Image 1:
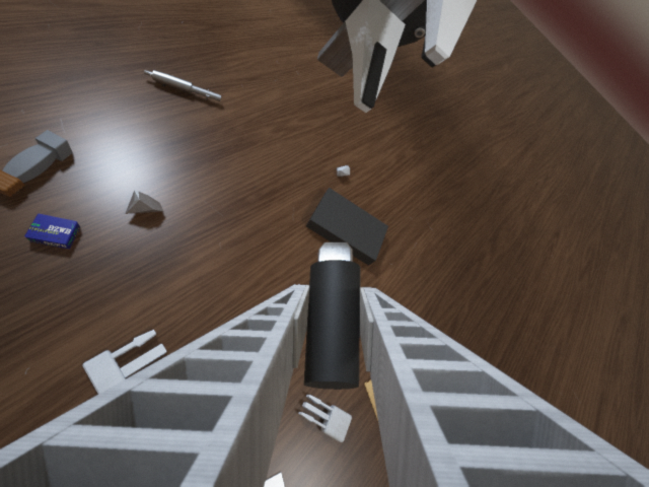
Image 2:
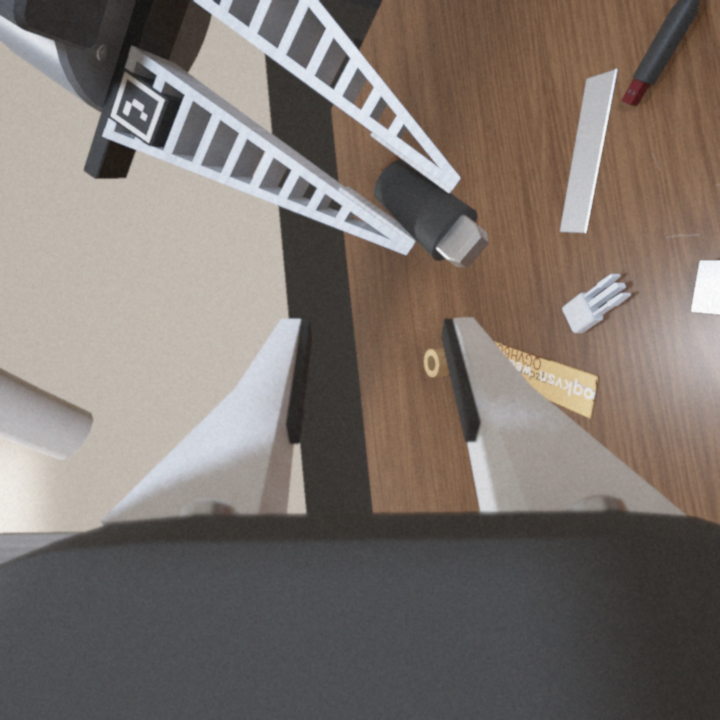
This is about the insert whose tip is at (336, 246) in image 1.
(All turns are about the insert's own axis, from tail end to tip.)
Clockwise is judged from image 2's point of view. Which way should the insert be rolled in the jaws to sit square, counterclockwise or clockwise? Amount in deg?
Counterclockwise, 5 degrees

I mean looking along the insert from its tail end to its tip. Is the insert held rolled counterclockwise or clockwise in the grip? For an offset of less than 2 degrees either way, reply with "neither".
Counterclockwise

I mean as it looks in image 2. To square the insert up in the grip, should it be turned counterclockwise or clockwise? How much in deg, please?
Counterclockwise, 5 degrees
